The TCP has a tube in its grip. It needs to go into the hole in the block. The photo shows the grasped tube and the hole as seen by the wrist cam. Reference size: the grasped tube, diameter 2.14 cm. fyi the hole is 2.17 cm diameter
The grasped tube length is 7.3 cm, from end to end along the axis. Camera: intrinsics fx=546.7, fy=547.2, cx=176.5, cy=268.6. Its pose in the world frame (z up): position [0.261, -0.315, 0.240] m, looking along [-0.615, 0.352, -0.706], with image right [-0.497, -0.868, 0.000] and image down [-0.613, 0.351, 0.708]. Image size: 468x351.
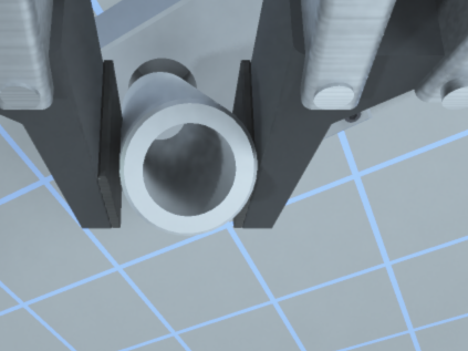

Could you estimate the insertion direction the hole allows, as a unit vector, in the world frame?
[0.00, 0.00, -1.00]
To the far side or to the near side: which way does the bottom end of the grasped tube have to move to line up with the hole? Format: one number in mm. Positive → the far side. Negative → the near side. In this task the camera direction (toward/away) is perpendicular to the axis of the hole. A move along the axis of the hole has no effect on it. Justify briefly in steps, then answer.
Leading end at (160, 113), hole at (162, 92)
Gap along the axis ≈ 22.5 mm
Pushed straight in, it lands at (162, 75)
Its miss has a component of 16.2 px to the near side
Scale that way ≈ 3.06 px/mm
Offset = 16.2 / 3.06 = 5.3 mm
Answer: 5.3
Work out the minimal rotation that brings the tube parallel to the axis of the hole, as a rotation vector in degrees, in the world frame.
[-16, -17, 0]
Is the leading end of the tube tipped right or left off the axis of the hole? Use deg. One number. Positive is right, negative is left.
-4
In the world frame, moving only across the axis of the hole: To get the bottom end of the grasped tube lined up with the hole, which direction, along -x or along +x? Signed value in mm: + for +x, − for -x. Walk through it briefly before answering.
Move right ≈ 0.4 mm, along [-0.55, -0.84, 0.00]
Move to the far side ≈ 5.3 mm, along [-0.84, 0.55, 0.00]
x: 0.4 × -0.55 + 5.3 × -0.84 = -4.7 mm
Answer: -4.7
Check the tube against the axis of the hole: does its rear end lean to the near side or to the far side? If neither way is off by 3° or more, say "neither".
Near side
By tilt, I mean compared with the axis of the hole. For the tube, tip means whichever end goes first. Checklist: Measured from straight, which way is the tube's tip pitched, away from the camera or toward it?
The tip is pitched 23° away from the camera.
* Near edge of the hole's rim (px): (164, 58)
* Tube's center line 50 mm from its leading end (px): (176, 144)
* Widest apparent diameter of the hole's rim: 69 px
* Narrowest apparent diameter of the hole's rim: 64 px
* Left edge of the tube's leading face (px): (121, 111)
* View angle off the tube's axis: 8°
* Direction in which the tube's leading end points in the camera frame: [-0.09, -0.38, 0.92]
